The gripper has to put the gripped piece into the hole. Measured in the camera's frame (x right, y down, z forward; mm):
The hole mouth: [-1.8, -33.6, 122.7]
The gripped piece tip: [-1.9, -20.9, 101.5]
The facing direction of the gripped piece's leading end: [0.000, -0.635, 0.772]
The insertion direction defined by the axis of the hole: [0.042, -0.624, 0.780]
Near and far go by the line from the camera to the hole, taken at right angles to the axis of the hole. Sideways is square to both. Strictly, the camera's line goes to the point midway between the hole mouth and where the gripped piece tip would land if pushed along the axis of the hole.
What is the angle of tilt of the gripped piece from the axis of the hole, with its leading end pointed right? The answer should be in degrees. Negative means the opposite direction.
-2
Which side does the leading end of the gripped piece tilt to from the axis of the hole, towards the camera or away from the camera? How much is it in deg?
0°
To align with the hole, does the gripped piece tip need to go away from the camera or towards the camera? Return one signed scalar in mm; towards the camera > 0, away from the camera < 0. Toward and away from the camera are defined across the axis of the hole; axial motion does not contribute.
-3
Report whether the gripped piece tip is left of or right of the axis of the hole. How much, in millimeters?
0 mm
